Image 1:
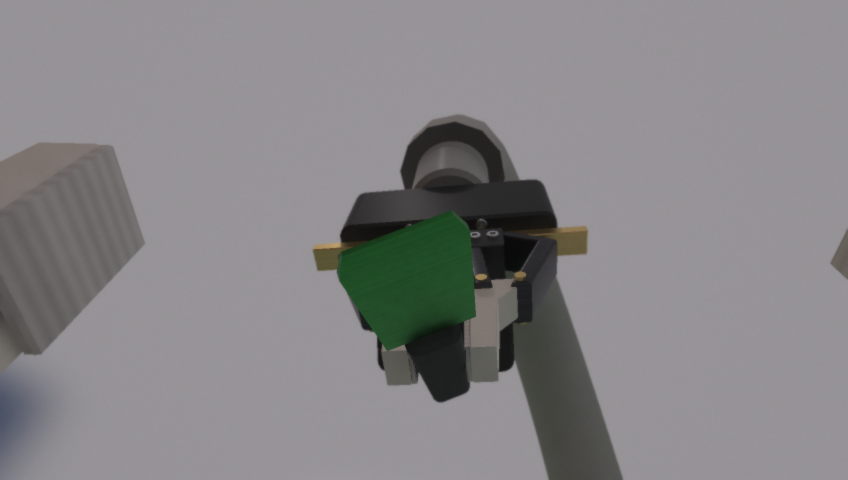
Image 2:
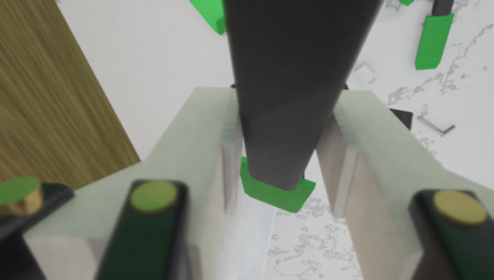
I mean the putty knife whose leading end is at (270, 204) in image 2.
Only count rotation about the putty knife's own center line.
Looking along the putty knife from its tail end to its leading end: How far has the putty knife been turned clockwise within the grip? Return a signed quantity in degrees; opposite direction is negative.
19.3

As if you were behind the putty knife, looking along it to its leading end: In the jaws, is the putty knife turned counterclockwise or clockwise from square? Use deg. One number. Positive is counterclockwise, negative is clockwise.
-19.3

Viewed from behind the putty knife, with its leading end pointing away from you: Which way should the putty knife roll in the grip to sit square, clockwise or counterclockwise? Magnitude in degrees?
Counterclockwise, 19.3°

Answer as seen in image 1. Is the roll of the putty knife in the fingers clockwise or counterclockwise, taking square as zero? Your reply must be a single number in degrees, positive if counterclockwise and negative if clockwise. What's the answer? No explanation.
19.3
